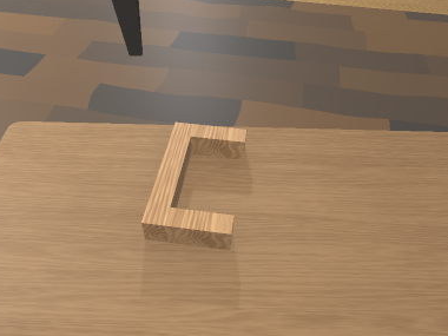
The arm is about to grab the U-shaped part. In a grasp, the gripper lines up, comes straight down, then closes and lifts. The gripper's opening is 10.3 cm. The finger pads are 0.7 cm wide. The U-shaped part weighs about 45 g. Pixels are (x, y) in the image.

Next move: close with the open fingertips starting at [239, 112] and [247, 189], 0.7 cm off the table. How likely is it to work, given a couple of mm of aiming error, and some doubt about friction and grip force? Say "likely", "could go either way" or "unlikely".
likely
